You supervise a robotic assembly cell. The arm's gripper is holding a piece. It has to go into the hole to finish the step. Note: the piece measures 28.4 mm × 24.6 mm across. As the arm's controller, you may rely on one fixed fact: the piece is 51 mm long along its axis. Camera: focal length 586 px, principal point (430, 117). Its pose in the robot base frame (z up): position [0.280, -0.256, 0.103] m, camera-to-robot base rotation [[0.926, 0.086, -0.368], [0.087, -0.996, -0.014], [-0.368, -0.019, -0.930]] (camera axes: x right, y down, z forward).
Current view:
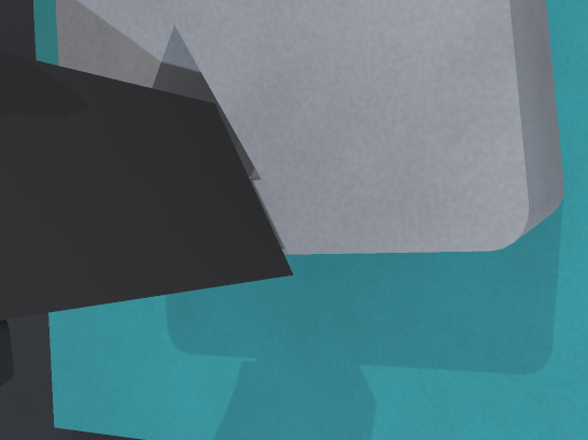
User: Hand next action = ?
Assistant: Swing the piece's tail end 8 degrees down in the image, pivoting on its tip. Move the piece 12.9 mm up in the image and 7.9 mm away from the camera. Then push it straight in.
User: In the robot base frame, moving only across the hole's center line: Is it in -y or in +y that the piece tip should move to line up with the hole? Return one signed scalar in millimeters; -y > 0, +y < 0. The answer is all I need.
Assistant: -11.1
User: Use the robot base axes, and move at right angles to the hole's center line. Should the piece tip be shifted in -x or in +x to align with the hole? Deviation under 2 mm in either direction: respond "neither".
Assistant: -x
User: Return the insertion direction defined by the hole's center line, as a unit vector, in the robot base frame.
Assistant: [0.00, 0.00, -1.00]
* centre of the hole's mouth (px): (181, 131)
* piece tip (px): (211, 215)
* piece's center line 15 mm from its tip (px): (119, 215)
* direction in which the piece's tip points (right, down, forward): [0.39, 0.15, 0.91]
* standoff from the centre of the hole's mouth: 3.4 mm
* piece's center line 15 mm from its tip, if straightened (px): (120, 233)
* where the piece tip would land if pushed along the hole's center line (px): (227, 212)
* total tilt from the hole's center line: 8 degrees
